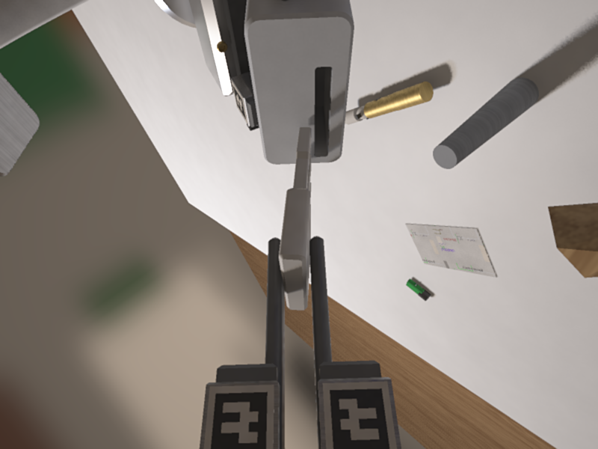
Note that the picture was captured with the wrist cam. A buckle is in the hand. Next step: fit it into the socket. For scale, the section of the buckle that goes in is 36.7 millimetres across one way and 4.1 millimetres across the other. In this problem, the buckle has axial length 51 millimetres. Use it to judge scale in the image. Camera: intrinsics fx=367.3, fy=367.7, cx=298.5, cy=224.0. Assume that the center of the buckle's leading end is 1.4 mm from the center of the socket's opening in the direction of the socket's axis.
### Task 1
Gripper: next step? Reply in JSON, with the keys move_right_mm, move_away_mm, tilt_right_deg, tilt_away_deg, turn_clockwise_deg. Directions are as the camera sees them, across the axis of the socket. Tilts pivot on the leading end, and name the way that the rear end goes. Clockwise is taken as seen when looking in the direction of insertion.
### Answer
{"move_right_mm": 6.7, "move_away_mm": -18.7, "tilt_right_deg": 6, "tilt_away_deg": 0, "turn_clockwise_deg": 0}
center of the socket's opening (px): (322, 117)
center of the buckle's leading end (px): (305, 160)
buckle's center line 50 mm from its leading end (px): (295, 284)
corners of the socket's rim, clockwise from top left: (314, 67), (332, 66), (328, 156), (314, 157)
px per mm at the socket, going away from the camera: 2.3
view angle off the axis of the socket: 42°
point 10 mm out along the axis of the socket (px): (324, 139)
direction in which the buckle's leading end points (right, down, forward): [0.08, -0.85, 0.53]
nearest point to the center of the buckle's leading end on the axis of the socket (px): (322, 120)
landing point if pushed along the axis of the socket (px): (305, 157)
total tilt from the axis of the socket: 6°
